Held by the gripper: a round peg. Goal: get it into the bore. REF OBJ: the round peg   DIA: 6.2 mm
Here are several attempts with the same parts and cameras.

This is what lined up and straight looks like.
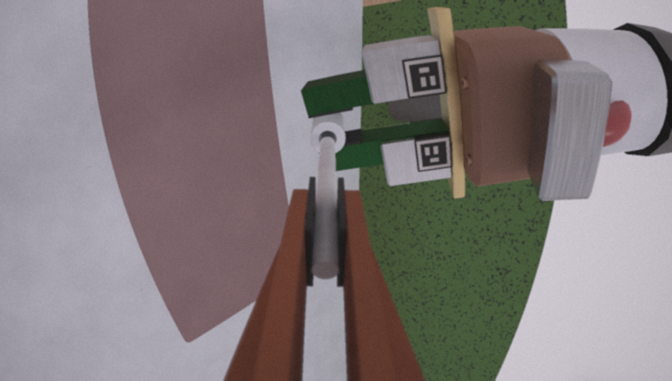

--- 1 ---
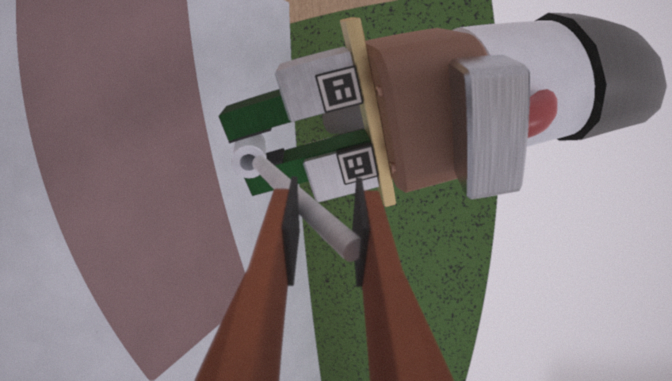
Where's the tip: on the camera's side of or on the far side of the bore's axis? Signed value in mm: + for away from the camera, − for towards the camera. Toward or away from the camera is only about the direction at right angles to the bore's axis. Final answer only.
-1.9
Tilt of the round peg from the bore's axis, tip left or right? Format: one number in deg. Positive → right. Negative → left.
-17
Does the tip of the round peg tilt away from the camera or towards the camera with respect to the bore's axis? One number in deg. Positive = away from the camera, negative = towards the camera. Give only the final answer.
+7
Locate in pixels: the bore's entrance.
(248, 162)
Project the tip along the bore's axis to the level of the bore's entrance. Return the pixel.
(259, 158)
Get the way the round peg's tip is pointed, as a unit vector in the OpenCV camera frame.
[-0.53, -0.35, 0.77]

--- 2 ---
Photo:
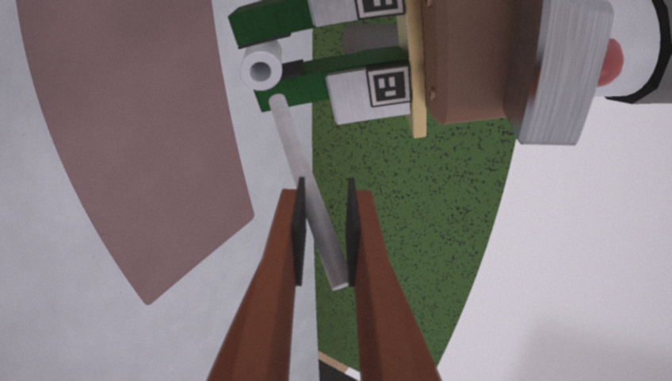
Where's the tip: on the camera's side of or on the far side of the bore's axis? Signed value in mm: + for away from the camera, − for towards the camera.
+10.4
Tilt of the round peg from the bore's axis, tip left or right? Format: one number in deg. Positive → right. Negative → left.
-15
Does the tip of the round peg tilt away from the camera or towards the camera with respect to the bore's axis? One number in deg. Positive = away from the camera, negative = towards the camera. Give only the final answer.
-16
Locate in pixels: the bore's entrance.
(260, 71)
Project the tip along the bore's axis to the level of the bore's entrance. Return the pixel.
(277, 98)
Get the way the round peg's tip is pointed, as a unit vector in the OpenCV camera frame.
[-0.35, -0.83, 0.43]

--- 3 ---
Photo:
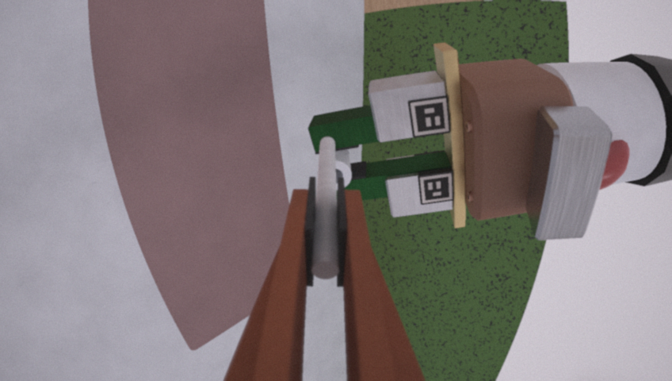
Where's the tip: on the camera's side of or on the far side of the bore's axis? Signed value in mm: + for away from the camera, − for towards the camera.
-16.3
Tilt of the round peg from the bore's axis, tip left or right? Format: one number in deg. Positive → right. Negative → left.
0
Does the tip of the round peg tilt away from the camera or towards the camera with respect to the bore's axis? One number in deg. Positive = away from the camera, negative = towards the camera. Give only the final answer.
0
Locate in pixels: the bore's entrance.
(334, 176)
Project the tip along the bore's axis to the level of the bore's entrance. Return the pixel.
(327, 142)
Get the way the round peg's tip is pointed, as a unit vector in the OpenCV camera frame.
[-0.03, -0.53, 0.85]

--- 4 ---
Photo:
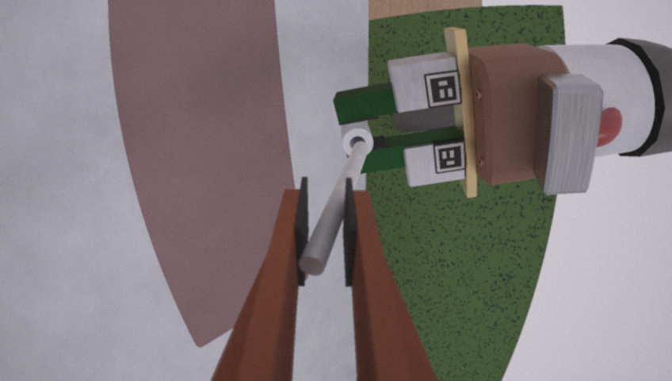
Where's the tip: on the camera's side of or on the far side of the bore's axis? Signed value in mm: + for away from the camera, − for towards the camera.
-5.9
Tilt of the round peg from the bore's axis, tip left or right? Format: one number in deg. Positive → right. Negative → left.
+14
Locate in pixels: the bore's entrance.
(357, 143)
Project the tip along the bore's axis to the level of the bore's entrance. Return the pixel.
(357, 132)
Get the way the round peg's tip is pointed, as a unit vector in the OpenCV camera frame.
[0.22, -0.49, 0.85]
